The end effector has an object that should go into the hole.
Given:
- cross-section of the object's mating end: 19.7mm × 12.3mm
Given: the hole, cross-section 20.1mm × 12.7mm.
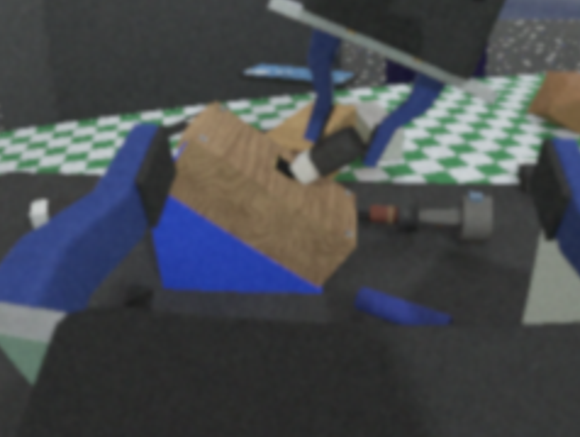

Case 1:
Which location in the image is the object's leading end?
(301, 170)

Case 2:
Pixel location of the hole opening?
(285, 167)

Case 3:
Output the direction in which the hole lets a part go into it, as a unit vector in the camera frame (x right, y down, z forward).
[-0.60, 0.74, 0.32]

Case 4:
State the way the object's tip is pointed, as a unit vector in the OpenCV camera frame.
[-0.83, 0.45, 0.32]

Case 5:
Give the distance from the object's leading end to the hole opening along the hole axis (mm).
2.7 mm

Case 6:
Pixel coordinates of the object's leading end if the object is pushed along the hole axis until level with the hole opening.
(298, 173)

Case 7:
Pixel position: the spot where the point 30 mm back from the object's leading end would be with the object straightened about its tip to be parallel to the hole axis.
(334, 128)

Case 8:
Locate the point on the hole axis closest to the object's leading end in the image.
(288, 164)

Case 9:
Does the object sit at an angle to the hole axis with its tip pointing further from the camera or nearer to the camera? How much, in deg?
further, 3°

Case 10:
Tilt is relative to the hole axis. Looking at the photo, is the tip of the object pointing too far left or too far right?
It's pointing too far left.

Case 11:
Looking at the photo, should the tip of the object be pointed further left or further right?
It should be pointed further right.

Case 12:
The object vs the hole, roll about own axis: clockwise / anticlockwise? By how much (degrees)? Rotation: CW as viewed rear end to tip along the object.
Hard to tell from this view: probably between 26° clockwise and 5° anticlockwise. I'd look again from closer, or from another side.

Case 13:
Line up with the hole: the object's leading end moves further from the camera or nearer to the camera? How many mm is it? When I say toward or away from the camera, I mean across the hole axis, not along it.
Can't tell exactly from this view: probably between 12.0 mm nearer and 2.0 mm further. I'd look again from closer, or from another side.
